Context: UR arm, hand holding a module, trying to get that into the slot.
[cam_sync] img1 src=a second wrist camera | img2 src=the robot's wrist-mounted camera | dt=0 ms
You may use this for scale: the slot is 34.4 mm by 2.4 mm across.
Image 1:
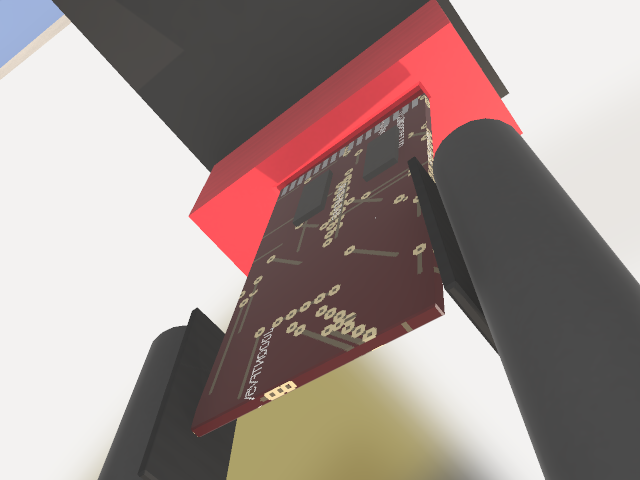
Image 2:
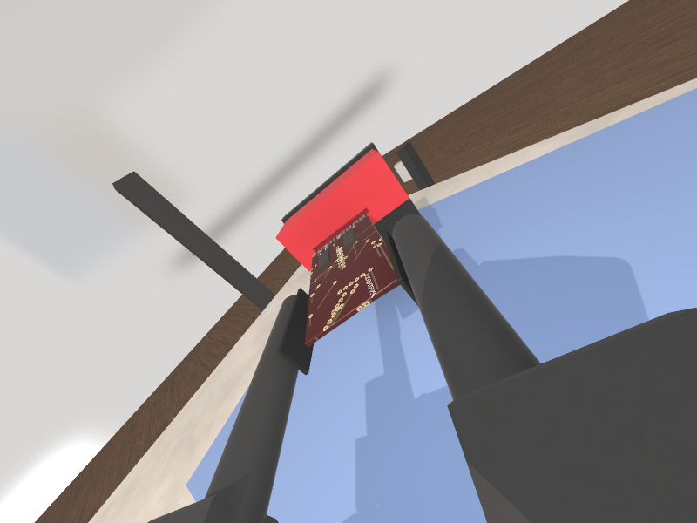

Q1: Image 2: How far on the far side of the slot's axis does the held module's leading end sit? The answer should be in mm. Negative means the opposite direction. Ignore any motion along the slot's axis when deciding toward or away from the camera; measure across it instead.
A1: 0.8
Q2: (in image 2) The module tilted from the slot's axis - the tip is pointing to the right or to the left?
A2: Left
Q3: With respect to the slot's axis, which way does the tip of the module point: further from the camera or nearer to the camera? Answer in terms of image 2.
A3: Further
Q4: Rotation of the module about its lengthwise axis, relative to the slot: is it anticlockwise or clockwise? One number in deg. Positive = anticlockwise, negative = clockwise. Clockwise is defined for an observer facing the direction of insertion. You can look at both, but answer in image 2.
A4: 0
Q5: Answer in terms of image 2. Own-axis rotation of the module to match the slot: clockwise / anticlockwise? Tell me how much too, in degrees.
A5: 0 deg
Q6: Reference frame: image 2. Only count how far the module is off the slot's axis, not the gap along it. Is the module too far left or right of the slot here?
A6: left
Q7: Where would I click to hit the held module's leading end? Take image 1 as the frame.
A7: [351, 146]
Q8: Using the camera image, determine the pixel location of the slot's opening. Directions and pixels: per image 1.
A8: [347, 144]
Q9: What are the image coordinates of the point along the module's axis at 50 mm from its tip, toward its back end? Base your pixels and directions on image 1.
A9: [317, 311]
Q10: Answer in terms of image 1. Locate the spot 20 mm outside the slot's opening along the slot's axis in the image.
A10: [345, 188]
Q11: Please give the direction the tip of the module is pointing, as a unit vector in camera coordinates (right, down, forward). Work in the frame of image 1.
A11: [0.12, -0.52, 0.84]
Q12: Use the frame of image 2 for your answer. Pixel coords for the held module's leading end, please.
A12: [339, 235]
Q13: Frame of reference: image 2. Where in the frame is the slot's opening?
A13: [340, 231]
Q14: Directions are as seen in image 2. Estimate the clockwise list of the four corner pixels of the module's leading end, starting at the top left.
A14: [312, 255], [365, 213], [367, 215], [314, 257]
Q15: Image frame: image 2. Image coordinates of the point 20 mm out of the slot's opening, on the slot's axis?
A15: [340, 248]
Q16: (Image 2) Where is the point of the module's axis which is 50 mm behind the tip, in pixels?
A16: [349, 290]
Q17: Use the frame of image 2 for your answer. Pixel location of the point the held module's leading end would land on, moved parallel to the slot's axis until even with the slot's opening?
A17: [339, 233]
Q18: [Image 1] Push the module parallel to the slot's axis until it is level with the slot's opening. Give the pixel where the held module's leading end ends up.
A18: [351, 140]
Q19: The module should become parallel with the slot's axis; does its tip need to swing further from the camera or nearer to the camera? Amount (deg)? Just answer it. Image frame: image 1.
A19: Further, 2 deg
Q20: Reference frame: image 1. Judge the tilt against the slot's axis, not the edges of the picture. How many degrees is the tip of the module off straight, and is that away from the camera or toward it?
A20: 2°, toward the camera
